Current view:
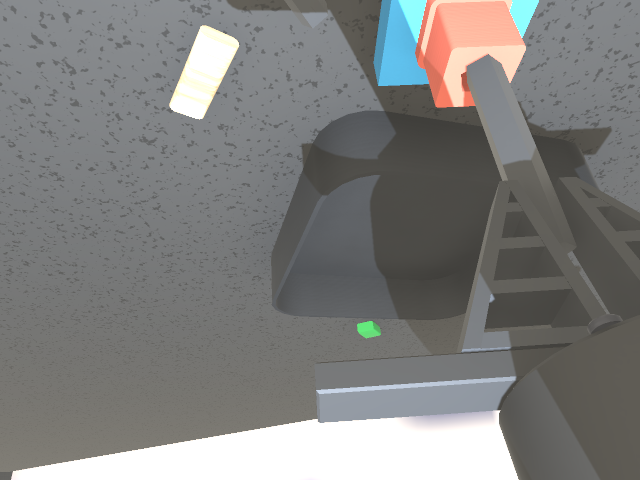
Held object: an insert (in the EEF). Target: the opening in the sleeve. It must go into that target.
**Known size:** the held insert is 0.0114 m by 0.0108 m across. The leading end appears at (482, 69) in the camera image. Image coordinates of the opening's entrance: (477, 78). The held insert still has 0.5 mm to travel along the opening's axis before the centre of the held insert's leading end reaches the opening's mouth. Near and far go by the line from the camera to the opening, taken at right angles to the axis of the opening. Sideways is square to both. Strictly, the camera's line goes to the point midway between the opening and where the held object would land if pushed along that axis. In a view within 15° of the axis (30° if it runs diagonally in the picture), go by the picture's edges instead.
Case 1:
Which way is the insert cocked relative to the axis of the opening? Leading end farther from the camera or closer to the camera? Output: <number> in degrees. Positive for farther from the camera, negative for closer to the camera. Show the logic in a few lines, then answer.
If it were straight, the insert would be seen about 45° from end-on
It's seen about 48° from end-on
Its rear end leans 48 - 45 = 3° farther from the camera, so its leading end points closer to the camera
Answer: -3

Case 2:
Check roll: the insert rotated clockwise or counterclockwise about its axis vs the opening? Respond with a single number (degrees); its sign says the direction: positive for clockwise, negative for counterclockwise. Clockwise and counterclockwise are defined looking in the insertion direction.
-1

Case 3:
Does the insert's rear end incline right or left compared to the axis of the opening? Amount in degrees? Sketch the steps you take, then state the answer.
Leading end at (482, 69)
30 mm back along its center line: (510, 142)
If it were straight, that would be at (508, 140)
The difference has a component of 1.0 px right
At about 3.84 px/mm, that's 1.0 / 3.84 = 0.3 mm
Its rear end leans asin(0.3 / 30) = 1° that way, so its leading end points left
Answer: 1° right

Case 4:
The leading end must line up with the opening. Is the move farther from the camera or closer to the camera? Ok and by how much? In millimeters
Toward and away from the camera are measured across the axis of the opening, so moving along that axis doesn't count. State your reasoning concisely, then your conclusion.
Leading end at (482, 69), opening at (477, 78)
Gap along the axis ≈ 0.5 mm
Pushed straight in, it lands at (481, 68)
Its miss has a component of 7.4 px closer to the camera
Scale that way ≈ 2.22 px/mm
Offset = 7.4 / 2.22 = 3.3 mm
Answer: 3.3 mm farther

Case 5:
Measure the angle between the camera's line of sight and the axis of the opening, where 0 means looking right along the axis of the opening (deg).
46

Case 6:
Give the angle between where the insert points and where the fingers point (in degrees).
18

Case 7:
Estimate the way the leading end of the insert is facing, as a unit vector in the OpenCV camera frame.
[-0.11, -0.88, 0.46]

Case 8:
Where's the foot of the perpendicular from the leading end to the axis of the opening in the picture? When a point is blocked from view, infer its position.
(478, 79)

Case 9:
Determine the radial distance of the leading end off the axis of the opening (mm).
3.9
